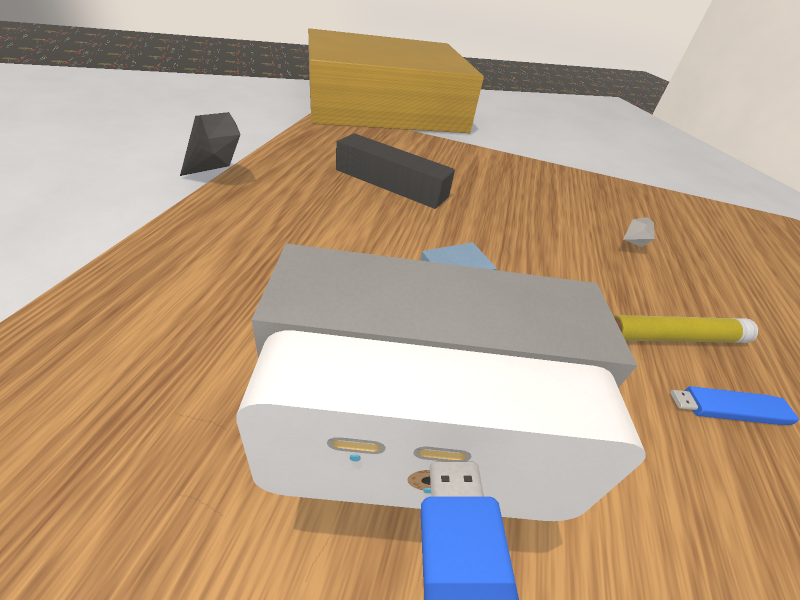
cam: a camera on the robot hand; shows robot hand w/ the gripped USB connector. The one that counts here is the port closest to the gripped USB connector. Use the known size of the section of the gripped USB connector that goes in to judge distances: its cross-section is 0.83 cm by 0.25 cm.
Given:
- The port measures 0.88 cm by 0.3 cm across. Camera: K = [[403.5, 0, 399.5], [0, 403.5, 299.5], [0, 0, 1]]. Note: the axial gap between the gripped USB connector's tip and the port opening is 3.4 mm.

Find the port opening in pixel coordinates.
[442, 454]

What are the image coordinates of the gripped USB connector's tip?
[453, 465]

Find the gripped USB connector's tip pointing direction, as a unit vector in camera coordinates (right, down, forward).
[0.00, -0.55, 0.83]

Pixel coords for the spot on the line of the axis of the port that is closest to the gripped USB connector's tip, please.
[443, 473]

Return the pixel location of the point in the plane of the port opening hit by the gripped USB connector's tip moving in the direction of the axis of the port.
[452, 446]

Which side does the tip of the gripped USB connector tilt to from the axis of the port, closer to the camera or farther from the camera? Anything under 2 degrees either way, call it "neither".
Farther

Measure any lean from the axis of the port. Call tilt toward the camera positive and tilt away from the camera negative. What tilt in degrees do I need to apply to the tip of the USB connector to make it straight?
+8.7°

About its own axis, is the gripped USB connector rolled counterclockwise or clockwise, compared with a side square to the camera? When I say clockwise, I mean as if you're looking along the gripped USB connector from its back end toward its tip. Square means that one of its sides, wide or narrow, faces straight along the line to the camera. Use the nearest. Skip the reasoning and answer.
Clockwise

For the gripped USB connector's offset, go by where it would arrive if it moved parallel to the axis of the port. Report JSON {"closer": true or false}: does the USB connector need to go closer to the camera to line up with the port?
{"closer": false}

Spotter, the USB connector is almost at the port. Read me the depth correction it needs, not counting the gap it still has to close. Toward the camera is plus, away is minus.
-3 mm

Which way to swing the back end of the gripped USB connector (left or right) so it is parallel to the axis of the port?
Left

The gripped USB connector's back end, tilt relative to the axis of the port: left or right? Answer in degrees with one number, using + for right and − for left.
3.5
